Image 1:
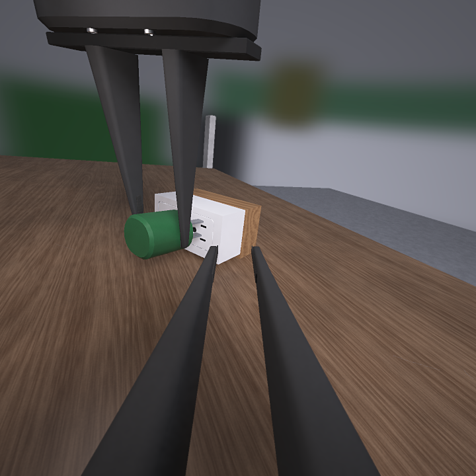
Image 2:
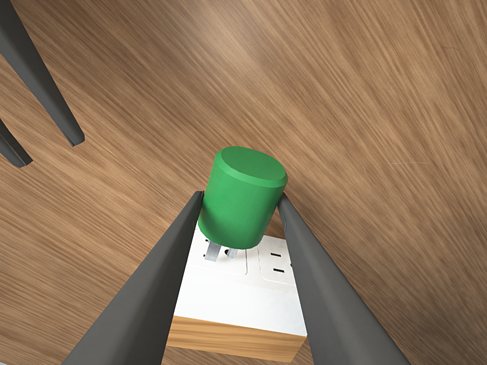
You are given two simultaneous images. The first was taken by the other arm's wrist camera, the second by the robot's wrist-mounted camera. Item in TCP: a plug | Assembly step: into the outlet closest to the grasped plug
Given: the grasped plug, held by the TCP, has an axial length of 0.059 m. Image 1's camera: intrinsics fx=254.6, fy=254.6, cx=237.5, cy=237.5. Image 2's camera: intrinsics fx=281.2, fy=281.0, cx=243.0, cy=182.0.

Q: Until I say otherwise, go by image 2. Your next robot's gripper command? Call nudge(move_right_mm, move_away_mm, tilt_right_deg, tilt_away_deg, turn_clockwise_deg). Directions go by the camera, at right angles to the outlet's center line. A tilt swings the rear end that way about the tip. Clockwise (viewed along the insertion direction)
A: nudge(-1.5, 6.1, -1, 3, -3)
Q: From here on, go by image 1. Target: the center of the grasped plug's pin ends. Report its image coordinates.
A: (196, 225)
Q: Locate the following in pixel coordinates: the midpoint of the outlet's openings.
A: (198, 231)
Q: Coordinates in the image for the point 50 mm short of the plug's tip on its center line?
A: (147, 235)
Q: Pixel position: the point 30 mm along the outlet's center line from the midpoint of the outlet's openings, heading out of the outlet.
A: (172, 239)
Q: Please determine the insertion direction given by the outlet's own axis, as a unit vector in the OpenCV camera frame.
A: [0.59, -0.23, 0.77]
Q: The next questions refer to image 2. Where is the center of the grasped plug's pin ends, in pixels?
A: (220, 253)
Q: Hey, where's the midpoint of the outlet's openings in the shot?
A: (218, 250)
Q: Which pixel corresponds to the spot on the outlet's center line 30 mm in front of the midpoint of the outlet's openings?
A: (233, 208)
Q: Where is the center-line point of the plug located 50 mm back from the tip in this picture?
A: (247, 178)
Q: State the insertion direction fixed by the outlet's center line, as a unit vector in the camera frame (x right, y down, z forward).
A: [-0.29, 0.84, 0.45]
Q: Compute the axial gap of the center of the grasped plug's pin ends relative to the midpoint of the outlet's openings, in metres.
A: 0.0037 m
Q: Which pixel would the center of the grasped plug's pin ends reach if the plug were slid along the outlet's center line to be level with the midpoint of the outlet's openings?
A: (218, 258)
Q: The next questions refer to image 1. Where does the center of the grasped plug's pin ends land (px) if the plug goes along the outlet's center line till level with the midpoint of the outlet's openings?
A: (199, 224)
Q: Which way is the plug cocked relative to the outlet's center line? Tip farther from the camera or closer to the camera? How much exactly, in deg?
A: farther, 1°
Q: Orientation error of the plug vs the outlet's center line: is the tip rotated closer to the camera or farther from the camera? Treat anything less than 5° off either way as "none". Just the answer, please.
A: none
